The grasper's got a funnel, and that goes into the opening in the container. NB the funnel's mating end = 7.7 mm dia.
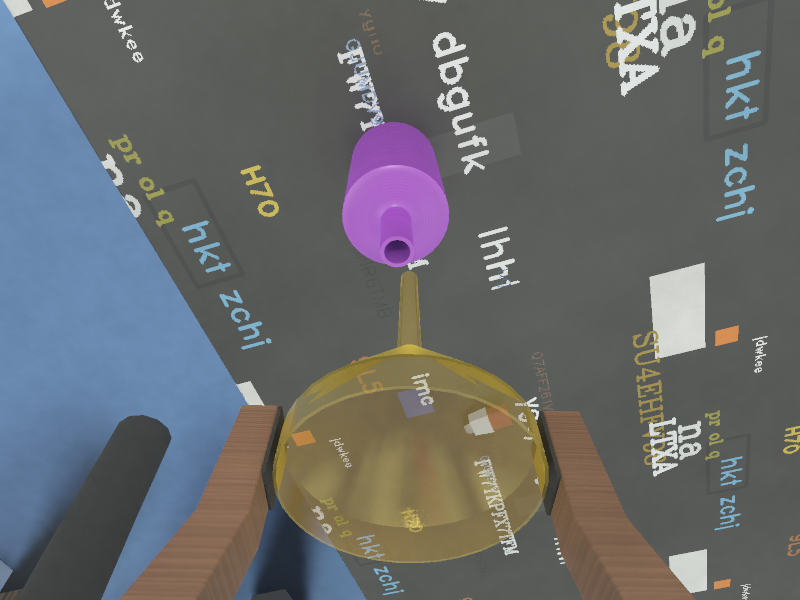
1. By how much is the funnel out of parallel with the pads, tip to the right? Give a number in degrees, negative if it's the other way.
0
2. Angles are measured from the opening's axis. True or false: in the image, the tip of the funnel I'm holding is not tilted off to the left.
True
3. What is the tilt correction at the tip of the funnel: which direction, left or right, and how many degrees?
Left, 2°
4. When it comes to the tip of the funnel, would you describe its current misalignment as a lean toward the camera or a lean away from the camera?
Toward
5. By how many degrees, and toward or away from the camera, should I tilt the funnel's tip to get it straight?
2 degrees, away from the camera.
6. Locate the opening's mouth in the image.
(397, 252)
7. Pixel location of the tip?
(409, 278)
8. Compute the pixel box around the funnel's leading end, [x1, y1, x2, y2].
[401, 271, 417, 284]
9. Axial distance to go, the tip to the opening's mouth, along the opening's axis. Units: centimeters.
2.2 cm
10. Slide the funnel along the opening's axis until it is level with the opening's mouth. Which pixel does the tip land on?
(407, 252)
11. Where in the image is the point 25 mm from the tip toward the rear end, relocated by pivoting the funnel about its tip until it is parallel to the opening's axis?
(411, 313)
